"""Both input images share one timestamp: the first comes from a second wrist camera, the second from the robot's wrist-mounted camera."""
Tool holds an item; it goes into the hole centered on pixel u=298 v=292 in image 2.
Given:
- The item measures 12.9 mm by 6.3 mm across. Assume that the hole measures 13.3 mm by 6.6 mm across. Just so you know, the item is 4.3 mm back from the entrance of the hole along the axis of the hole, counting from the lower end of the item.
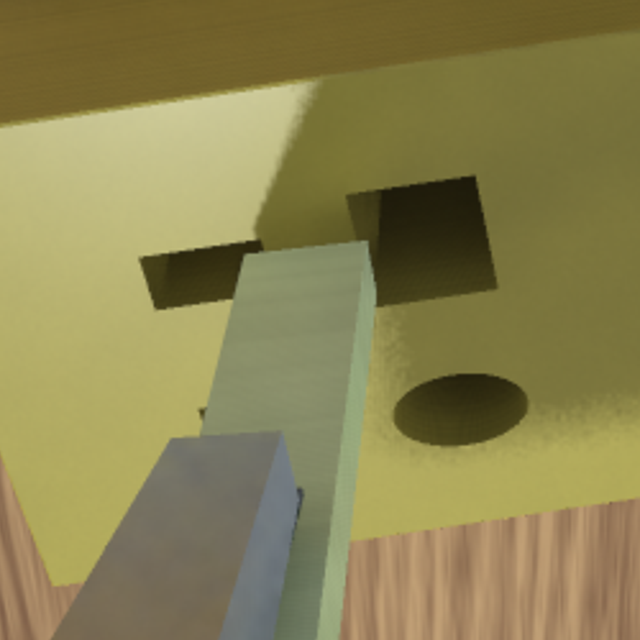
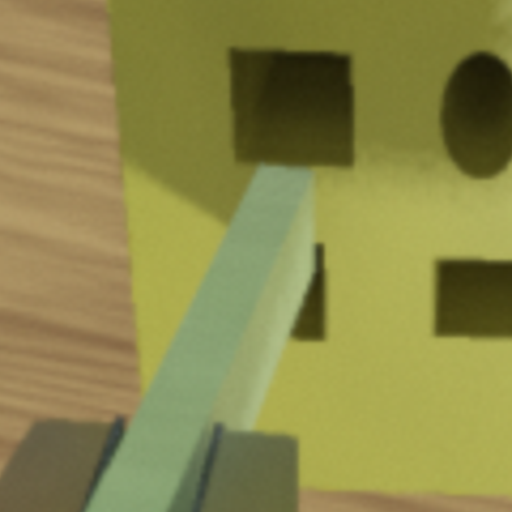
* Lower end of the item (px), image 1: [311, 274]
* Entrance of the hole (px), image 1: [207, 275]
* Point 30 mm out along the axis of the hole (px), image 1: [175, 425]
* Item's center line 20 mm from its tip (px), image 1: [295, 361]
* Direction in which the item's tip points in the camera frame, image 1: [-0.09, -0.54, 0.84]
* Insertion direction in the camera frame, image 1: [-0.10, -0.59, 0.80]
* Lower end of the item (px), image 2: [287, 218]
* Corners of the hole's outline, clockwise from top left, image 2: [269, 241], [324, 244], [327, 341], [273, 339]
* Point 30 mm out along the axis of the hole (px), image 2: [266, 417]
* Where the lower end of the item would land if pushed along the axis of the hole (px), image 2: [291, 204]
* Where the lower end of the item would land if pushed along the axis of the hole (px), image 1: [313, 255]

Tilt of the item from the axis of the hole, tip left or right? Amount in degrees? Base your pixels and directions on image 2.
3 degrees right

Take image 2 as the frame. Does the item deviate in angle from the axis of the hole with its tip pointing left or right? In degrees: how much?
3 degrees right

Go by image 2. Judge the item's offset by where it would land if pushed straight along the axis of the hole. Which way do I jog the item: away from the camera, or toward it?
away

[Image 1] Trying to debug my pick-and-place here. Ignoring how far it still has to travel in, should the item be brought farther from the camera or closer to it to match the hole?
Farther

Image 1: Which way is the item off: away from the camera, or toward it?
toward
